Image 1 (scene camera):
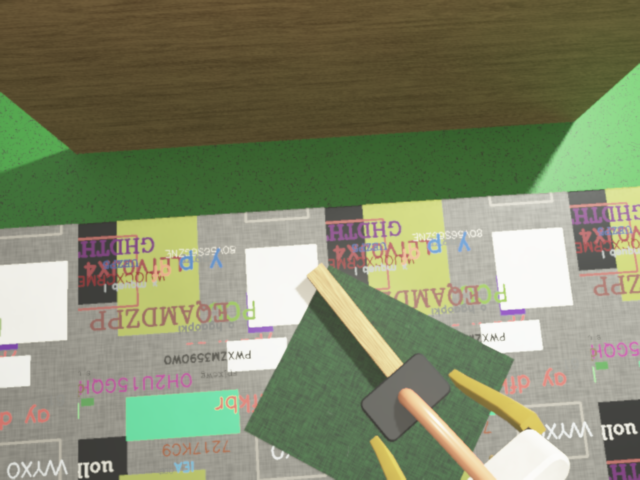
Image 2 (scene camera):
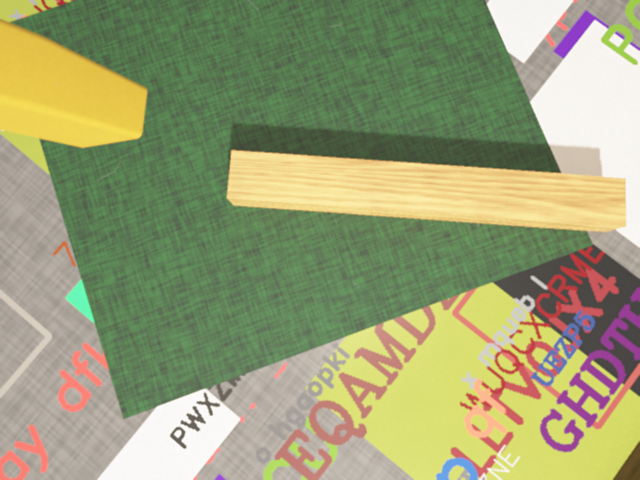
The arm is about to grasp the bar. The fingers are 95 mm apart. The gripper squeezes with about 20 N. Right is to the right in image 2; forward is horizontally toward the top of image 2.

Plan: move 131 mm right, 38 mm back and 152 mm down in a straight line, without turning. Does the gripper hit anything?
No
